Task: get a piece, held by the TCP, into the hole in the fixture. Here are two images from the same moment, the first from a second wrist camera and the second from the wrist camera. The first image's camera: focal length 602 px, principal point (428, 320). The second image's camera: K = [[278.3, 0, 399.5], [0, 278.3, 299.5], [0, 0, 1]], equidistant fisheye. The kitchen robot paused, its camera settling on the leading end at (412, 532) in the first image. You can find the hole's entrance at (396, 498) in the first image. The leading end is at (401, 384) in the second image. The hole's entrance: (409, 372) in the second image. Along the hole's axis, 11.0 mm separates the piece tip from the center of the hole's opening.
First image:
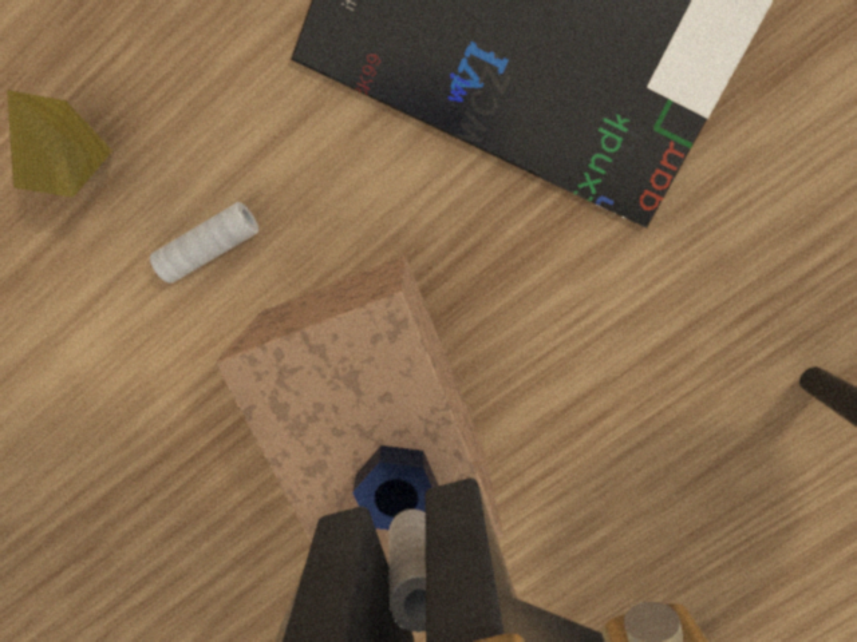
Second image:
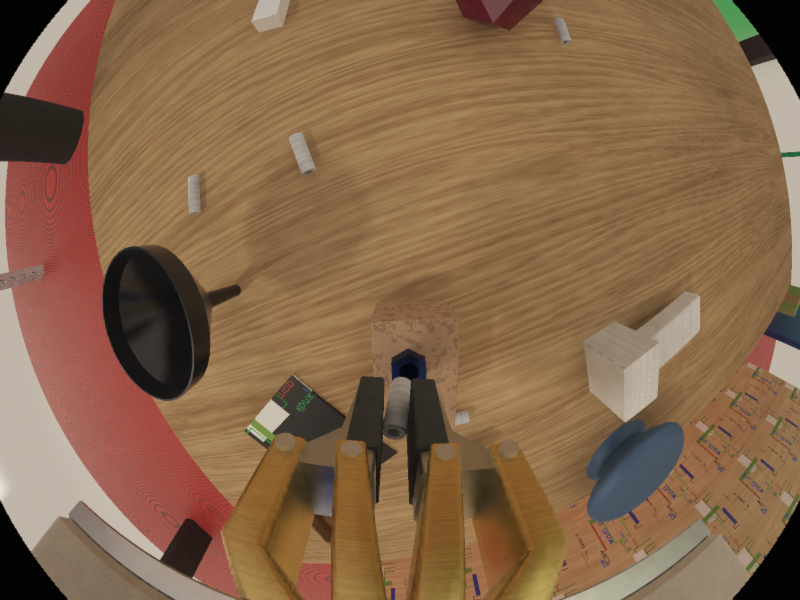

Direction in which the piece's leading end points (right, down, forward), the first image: [-0.07, -0.06, 1.00]
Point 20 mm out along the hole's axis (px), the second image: (411, 398)
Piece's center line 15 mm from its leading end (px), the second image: (396, 413)
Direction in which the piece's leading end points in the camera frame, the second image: [0.11, -0.41, 0.90]
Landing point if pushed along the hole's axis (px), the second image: (401, 371)
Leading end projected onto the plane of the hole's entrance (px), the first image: (412, 495)
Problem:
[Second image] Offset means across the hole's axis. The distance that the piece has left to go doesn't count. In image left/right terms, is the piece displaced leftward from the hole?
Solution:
Yes
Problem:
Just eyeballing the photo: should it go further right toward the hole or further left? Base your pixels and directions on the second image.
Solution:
It should go further right.
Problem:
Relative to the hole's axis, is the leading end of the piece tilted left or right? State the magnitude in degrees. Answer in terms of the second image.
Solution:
Right, 8°
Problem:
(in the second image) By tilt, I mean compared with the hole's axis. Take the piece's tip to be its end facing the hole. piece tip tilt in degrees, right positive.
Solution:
8
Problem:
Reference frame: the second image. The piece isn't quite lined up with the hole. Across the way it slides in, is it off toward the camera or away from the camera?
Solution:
toward
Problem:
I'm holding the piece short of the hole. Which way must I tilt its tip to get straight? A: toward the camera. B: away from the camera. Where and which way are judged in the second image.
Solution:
B
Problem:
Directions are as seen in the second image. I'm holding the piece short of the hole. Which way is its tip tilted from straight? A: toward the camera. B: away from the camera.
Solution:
A
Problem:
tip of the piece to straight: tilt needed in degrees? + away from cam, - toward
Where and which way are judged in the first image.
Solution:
-14°
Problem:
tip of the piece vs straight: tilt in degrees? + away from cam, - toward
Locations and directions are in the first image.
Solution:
+14°
